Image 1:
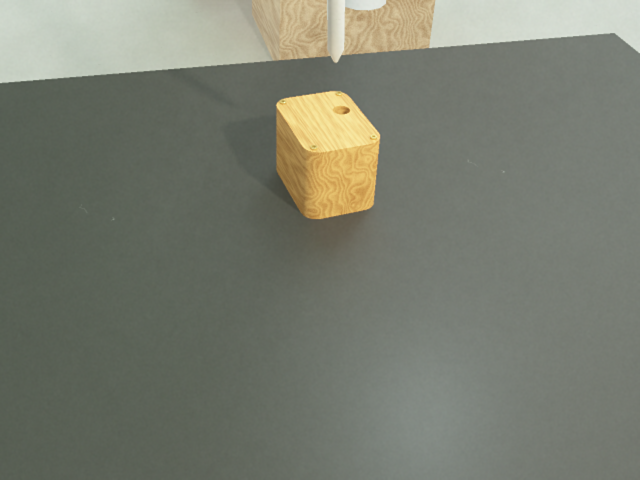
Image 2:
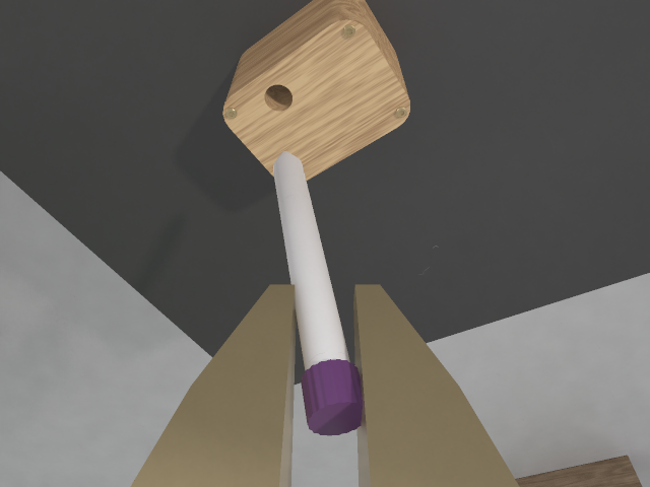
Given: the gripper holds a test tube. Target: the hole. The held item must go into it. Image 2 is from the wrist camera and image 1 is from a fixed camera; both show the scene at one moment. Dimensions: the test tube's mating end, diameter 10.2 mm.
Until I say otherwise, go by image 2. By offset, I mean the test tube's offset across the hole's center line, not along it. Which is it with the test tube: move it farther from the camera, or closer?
Move it closer to the camera, 3.7 mm.
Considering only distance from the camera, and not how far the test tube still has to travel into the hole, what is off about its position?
It is too far from the camera
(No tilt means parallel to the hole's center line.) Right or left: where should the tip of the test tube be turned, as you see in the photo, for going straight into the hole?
right
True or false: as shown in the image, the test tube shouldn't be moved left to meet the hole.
False
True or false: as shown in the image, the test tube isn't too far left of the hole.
True
